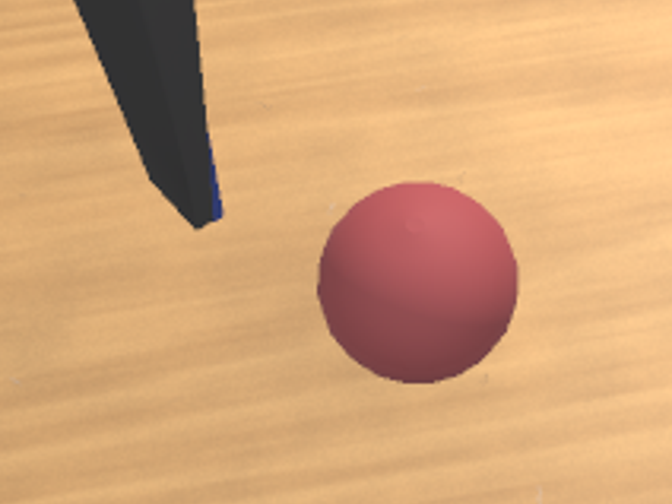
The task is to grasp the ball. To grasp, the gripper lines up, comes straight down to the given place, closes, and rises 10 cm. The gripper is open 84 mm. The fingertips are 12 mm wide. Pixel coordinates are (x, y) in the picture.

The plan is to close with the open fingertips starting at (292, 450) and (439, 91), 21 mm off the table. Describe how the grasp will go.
It's held firmly, and lifts cleanly.
